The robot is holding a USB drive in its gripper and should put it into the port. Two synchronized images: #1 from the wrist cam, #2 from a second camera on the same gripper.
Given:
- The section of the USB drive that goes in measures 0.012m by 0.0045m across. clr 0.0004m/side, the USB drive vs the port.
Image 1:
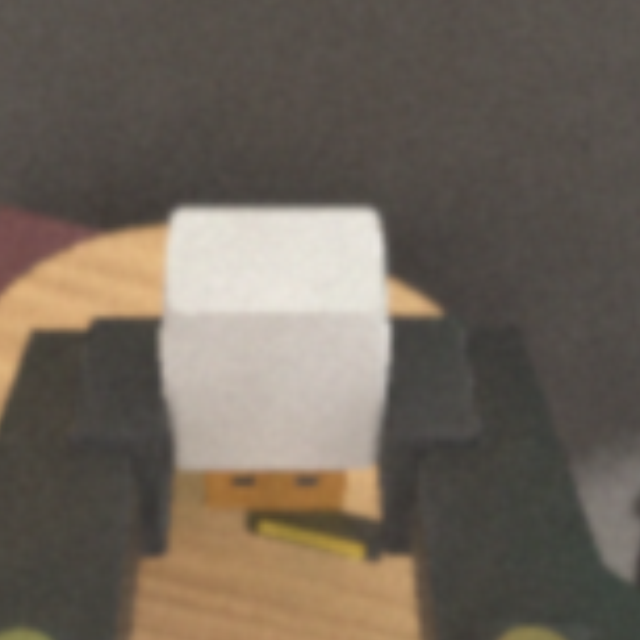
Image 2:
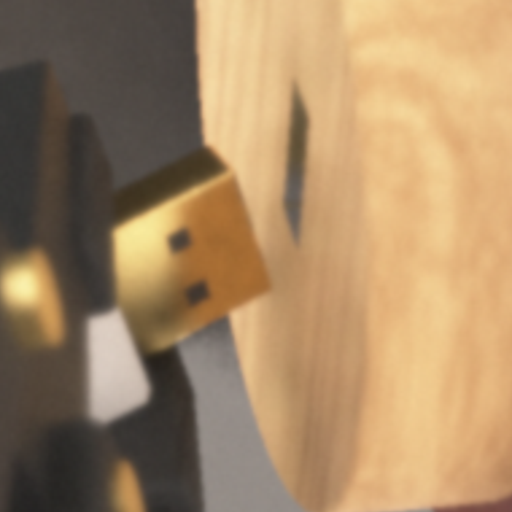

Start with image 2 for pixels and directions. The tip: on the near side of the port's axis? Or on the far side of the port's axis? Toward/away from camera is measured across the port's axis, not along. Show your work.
Image 2: tip at (242, 216), port at (295, 163)
Image 1: tip at (275, 486), port at (315, 525)
Let g be the gap along the axis, d the offset away from image 2's camera, and s the offset downward in image 2
s ≈ 3.6 mm
In image 2 it looks 4.4 mm out along the axis: 0.98 g + 0.22 d = 4.4
In image 1 it looks -4.6 mm across the axis (right is positive): -0.85 d - 0.52 s = -4.6
Solving: g = 3.8 mm, d = 3.2 mm
=> Far side

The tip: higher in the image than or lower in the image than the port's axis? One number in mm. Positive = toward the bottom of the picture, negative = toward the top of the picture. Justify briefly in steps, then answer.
Tip at (242, 216), port at (295, 163)
Gap along the axis ≈ 3.8 mm
Pushed straight in, it lands at (291, 212)
Its miss has a component of 48.1 px toward the bottom of the picture
Scale that way ≈ 13.49 px/mm
Offset = 48.1 / 13.49 = 3.6 mm
=> 3.6

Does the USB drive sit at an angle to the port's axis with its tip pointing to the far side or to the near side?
Far side

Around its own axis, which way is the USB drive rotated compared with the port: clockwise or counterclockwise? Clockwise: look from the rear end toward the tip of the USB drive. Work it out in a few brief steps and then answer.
Across its tip, its midline runs from (222, 155) to (261, 274)
Matched to the port, that would run from (226, 160) to (257, 269)
So it's rolled about 6° counterclockwise
=> Counterclockwise

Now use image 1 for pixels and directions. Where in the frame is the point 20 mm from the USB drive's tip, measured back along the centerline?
(275, 369)

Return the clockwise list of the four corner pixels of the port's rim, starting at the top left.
(248, 486), (383, 520), (382, 565), (243, 532)

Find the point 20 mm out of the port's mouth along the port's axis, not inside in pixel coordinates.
(388, 375)

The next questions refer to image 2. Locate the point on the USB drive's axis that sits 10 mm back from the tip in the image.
(125, 277)

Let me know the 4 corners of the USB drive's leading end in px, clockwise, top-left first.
(209, 141), (235, 170), (274, 290), (249, 259)

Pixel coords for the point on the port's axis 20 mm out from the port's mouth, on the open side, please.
(27, 186)

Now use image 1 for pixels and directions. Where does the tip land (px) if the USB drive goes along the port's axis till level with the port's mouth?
(263, 513)
